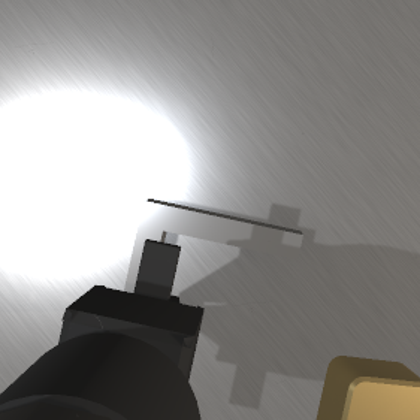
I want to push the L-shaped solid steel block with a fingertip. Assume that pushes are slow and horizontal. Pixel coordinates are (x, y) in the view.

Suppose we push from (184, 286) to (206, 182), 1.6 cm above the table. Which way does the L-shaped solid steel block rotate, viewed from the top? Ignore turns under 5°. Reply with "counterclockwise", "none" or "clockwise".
none
